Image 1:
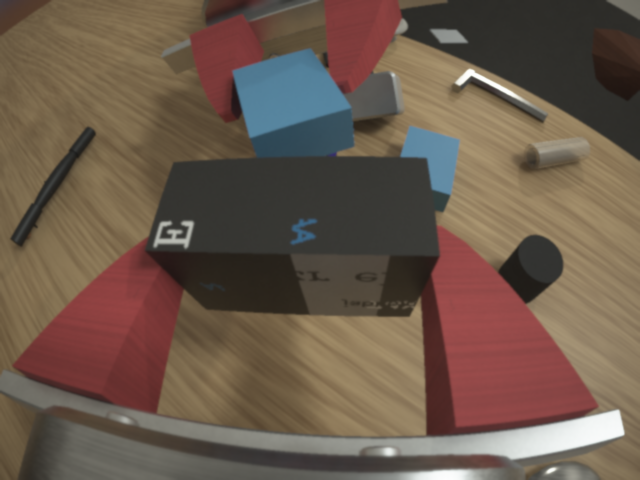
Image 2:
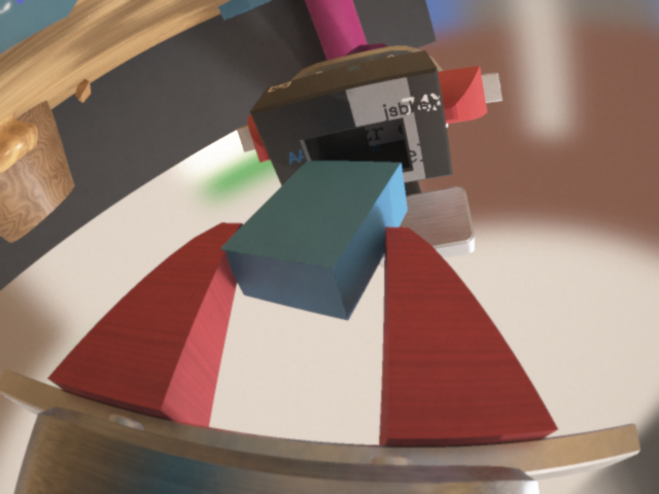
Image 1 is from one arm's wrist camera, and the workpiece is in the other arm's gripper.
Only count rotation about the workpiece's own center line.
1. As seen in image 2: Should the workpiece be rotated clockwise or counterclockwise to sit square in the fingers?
clockwise
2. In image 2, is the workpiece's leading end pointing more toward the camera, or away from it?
away
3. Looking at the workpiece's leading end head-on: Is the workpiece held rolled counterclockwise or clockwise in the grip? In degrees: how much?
clockwise, 12°
